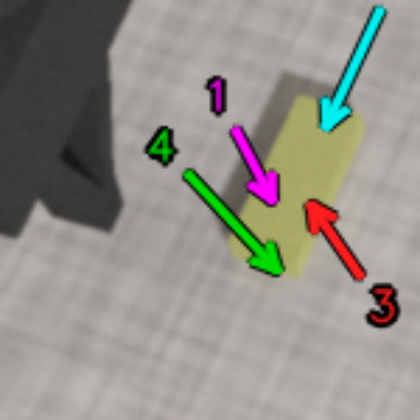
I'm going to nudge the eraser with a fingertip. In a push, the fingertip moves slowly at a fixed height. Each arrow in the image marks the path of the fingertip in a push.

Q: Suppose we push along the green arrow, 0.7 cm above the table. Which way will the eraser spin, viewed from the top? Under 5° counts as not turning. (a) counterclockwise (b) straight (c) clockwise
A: a
